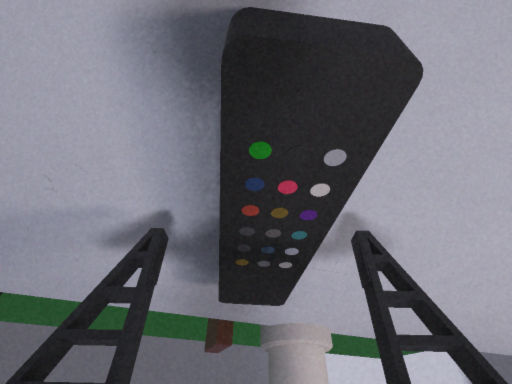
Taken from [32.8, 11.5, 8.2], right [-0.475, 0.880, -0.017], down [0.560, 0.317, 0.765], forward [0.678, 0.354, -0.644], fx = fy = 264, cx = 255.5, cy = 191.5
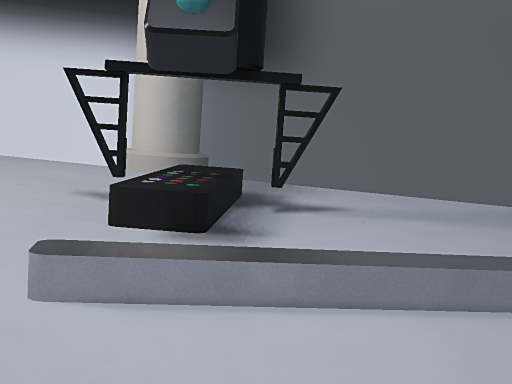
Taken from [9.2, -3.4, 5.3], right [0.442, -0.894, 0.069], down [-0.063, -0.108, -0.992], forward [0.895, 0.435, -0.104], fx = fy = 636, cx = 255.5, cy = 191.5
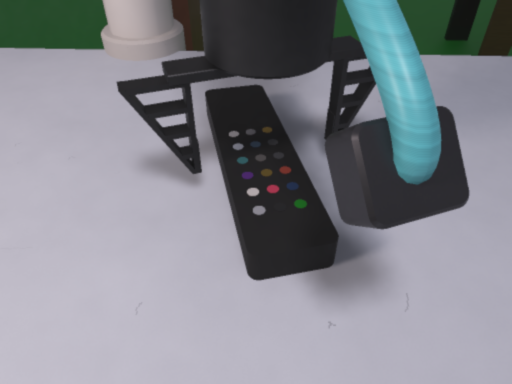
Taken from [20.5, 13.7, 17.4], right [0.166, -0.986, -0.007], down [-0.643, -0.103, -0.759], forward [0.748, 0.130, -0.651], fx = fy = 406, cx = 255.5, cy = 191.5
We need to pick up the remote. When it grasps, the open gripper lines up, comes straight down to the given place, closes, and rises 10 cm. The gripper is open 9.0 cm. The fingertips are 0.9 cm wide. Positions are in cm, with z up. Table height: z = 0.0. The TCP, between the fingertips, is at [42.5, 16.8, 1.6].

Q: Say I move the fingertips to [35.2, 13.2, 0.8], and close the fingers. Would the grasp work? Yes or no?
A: Yes

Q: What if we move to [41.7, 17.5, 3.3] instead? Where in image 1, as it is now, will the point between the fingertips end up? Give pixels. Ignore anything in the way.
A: [282, 264]
